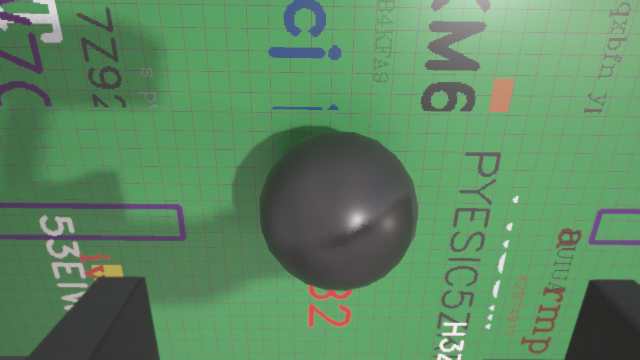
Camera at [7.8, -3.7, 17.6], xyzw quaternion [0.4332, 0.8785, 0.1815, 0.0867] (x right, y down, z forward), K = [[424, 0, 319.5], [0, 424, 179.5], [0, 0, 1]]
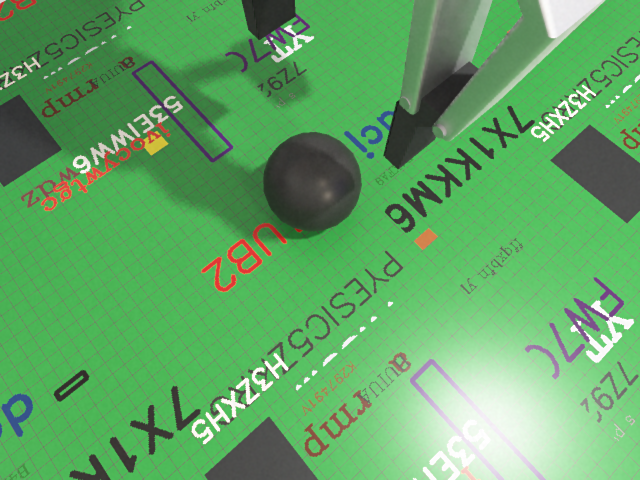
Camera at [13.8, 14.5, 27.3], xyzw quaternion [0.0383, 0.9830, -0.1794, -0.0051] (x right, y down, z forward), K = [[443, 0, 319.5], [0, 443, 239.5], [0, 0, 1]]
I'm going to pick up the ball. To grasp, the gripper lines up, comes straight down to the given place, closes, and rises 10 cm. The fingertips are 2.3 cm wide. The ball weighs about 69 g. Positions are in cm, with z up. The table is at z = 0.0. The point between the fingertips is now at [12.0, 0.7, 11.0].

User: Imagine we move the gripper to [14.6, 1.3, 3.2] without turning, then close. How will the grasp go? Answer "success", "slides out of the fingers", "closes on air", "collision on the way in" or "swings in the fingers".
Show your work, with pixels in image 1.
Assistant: Open fingertips: [206, 231] and [421, 233]
Their height above the table: 3.2 cm
Way in: clear.
The fingers overlap it by 2.8 cm from their tips.
Width at the pads: 5.9 cm
Once gripped, the pads press on it about 10° from head-on.
Weight: about 69 g
Center of mass: [338, 209], 0.9 cm horizontally from the middle of where it's gripped
The pads can hold that.
Answer: success
